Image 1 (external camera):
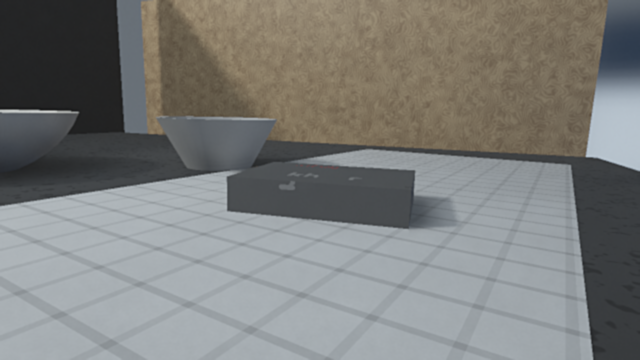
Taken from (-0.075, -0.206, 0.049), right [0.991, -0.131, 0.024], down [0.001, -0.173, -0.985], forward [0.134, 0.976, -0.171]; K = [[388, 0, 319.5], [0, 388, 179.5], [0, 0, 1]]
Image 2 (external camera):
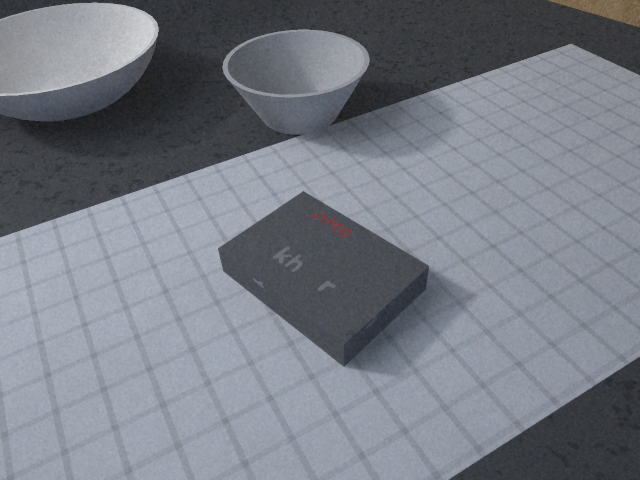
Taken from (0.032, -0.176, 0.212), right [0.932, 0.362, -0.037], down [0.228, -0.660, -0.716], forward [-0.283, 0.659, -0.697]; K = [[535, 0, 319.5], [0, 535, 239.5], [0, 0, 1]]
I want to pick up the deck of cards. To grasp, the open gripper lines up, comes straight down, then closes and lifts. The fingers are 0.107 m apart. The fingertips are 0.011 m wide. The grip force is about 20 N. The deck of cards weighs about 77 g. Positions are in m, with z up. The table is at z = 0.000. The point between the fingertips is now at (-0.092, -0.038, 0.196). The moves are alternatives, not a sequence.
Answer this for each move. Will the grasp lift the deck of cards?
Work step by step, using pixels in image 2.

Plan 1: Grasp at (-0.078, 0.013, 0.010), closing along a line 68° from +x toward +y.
Open fingertips: (194, 285) and (336, 185)
Their height above the table: 0.010 m
Way in: clear.
The fingers overlap it by 0.008 m from their tips.
Width at the pads: 0.062 m
Once gripped, the pads press on it head-on.
Weight: about 77 g
Center of mass: (321, 268), 0.041 m horizontally from the middle of where it's gripped
The pads can hold that.
Answer: Yes.

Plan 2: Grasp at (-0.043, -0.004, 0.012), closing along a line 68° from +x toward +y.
Open fingertips: (240, 327) and (386, 212)
Their height above the table: 0.012 m
Way in: clear.
The fingers overlap it by 0.005 m from their tips.
Width at the pads: 0.061 m
Once gripped, the pads press on it head-on.
Weight: about 77 g
Center of mass: (321, 268), 0.000 m horizontally from the middle of where it's gripped
The pads can hold that.
Answer: Yes.

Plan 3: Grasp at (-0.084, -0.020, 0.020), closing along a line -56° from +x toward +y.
Open fingertips: (221, 192) and (245, 343)
Their height above the table: 0.020 m
Way in: clear.
Between the pads: nothing. They close 0.002 m short of it.
Answer: No.

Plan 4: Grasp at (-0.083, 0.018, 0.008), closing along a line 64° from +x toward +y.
Open fingertips: (187, 276) and (337, 185)
Their height above the table: 0.008 m
Way in: clear.
The fingers overlap it by 0.010 m from their tips.
Width at the pads: 0.062 m
Once gripped, the pads press on it head-on.
Weight: about 77 g
Center of mass: (321, 268), 0.043 m horizontally from the middle of where it's gripped
The pads can hold that.
Answer: Yes.

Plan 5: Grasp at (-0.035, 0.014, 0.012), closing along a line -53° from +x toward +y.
Open fingertips: (319, 184) and (380, 322)
Their height above the table: 0.012 m
Way in: a finger hits the deck of cards at (374, 317).
Answer: No.

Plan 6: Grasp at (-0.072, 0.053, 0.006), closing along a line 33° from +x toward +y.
Open fingertips: (221, 209) and (394, 180)
Their height above the table: 0.006 m
Way in: clear.
Between the pads: nothing. They close 0.004 m to the side of it.
Answer: No.

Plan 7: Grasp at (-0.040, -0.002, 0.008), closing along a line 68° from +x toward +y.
Open fingertips: (249, 332) and (391, 217)
Their height above the table: 0.008 m
Way in: clear.
The fingers overlap it by 0.009 m from their tips.
Width at the pads: 0.062 m
Once gripped, the pads press on it head-on.
Weight: about 77 g
Center of mass: (321, 268), 0.002 m horizontally from the middle of where it's gripped
The pads can hold that.
Answer: Yes.

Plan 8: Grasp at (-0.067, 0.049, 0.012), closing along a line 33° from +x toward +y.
Open fingertips: (223, 208) and (401, 179)
Their height above the table: 0.012 m
Way in: clear.
The fingers overlap it by 0.006 m from their tips.
They meet a corner or a slope.
That's too steep for friction to hold.
Answer: No.
